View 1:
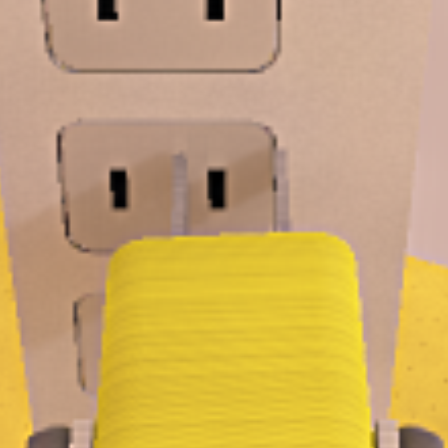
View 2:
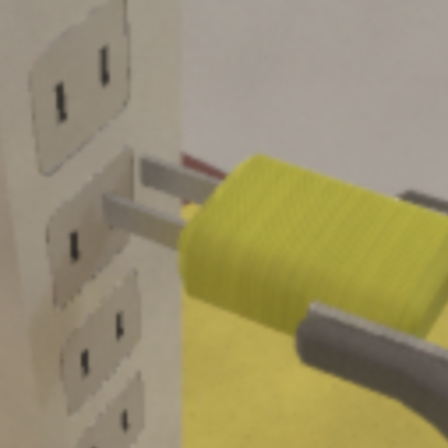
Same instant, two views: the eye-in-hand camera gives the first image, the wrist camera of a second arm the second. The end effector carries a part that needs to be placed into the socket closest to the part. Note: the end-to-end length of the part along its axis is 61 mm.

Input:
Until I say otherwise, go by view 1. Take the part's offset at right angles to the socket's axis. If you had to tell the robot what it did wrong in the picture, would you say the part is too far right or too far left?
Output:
I'd say it's too far right.
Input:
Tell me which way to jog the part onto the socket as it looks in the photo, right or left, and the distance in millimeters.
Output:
Left, 8.1 millimeters
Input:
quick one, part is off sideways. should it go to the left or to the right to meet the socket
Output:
to the left
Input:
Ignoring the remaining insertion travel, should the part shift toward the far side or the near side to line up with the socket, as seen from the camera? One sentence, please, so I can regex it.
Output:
It should shift toward the far side.
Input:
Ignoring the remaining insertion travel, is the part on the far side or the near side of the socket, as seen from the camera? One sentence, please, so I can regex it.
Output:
It is on the near side.
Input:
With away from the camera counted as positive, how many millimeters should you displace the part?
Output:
4.8 mm
